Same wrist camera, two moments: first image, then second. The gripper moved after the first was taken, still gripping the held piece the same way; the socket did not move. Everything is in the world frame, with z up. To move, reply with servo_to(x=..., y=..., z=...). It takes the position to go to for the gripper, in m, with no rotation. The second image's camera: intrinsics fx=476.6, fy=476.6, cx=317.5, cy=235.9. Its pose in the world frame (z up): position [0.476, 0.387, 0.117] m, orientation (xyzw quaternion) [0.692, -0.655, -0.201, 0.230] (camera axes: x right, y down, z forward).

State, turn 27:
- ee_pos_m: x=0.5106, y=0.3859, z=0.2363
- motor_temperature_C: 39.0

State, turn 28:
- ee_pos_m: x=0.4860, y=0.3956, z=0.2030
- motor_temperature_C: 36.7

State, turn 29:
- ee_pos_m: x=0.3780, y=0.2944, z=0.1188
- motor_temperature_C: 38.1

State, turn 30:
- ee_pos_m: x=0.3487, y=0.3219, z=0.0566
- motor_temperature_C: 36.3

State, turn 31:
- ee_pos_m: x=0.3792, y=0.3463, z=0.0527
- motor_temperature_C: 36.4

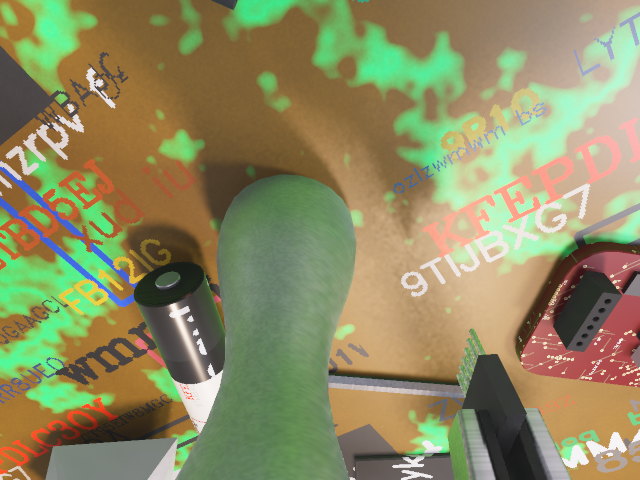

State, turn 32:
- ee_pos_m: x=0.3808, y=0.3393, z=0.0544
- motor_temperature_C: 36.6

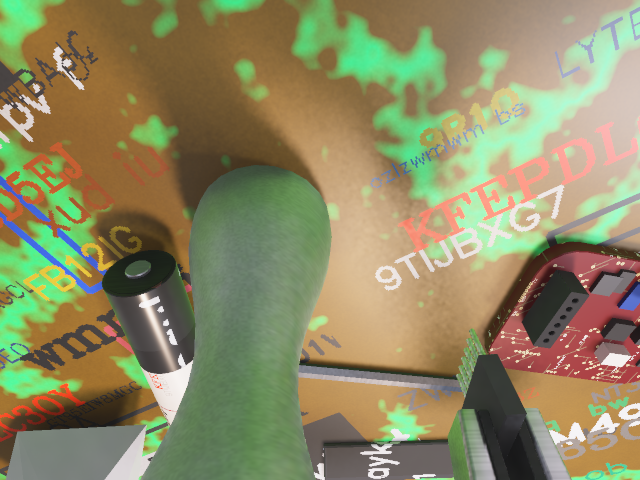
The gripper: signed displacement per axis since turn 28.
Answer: x=-0.1052, y=-0.0563, z=-0.1486
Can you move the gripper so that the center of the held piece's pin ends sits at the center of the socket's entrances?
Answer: servo_to(x=0.3734, y=0.3021, z=0.0343)
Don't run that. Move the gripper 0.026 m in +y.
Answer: servo_to(x=0.3808, y=0.3653, z=0.0544)
